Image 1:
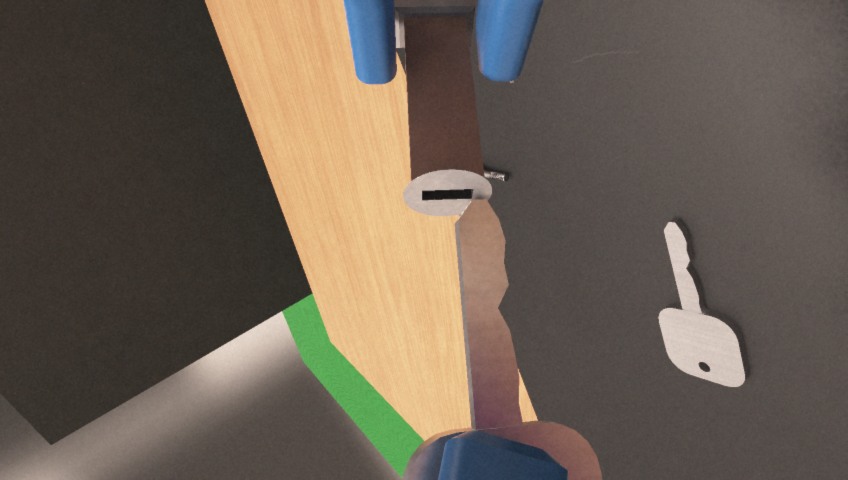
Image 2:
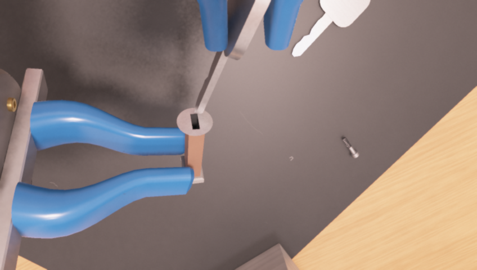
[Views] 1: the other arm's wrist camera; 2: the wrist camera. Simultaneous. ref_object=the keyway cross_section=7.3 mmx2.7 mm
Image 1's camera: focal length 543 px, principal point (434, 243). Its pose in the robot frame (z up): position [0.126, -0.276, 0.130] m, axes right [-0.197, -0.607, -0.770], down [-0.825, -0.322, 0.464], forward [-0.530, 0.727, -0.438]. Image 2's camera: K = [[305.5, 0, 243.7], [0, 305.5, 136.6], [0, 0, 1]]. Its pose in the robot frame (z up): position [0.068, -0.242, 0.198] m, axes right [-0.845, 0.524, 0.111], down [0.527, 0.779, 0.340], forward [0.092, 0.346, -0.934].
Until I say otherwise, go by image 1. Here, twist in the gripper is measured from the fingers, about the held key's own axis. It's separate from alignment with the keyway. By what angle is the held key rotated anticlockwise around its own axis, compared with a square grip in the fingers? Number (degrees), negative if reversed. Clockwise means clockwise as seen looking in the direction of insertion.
1.2
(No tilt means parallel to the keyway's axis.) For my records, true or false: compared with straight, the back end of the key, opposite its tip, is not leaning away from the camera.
False
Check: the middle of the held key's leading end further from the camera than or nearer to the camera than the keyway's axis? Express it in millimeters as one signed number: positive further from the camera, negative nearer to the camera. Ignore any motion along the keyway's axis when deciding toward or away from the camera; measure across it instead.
2.0
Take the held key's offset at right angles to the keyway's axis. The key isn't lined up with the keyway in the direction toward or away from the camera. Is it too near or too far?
Too far
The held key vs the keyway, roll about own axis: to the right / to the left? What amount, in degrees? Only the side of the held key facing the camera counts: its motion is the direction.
right, 9.4°
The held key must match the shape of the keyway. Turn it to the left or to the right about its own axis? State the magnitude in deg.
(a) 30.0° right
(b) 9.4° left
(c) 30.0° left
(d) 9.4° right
b
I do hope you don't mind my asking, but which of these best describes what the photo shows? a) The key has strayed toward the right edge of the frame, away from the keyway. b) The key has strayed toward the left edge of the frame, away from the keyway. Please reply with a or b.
a
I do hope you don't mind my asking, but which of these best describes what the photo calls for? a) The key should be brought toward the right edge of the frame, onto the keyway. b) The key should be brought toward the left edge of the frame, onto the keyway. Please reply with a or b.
b
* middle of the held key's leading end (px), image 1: (477, 201)
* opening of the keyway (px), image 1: (447, 194)
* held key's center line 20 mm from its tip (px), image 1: (490, 340)
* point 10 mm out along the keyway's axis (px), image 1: (452, 257)
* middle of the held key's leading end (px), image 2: (197, 111)
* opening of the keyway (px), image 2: (195, 121)
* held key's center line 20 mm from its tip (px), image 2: (215, 70)
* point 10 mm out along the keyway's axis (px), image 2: (196, 102)
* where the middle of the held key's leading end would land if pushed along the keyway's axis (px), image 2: (197, 111)
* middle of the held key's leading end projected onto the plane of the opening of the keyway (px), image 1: (477, 198)
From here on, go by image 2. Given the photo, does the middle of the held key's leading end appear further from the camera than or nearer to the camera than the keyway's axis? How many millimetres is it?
further, 4.6 mm
